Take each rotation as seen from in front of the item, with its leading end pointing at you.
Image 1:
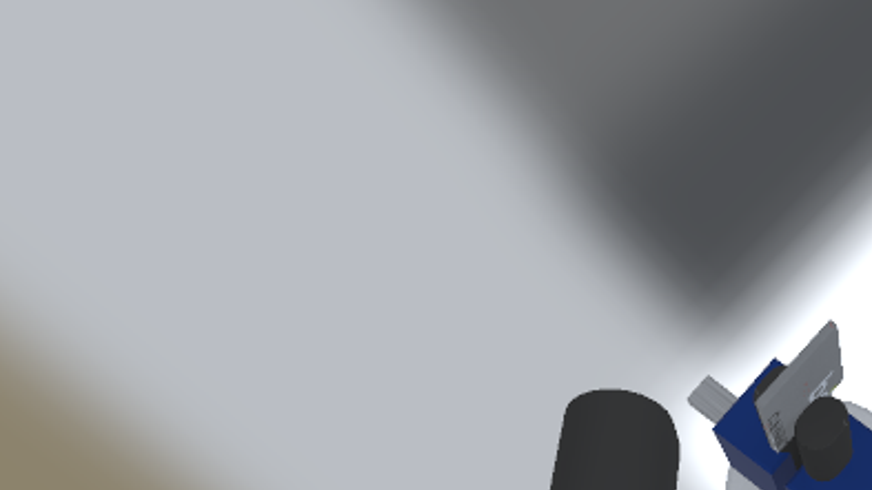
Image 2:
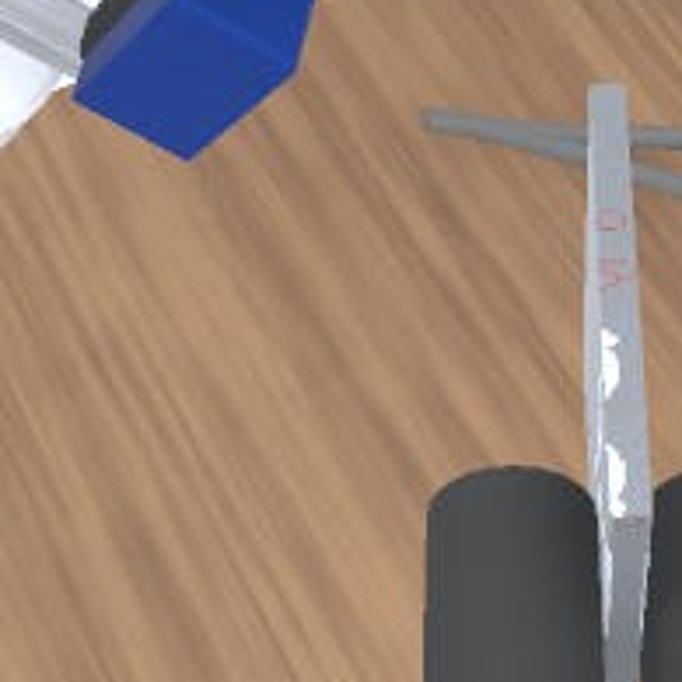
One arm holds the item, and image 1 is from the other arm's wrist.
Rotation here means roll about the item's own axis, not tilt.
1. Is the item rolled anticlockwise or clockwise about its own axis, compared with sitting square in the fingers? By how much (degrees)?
1° clockwise
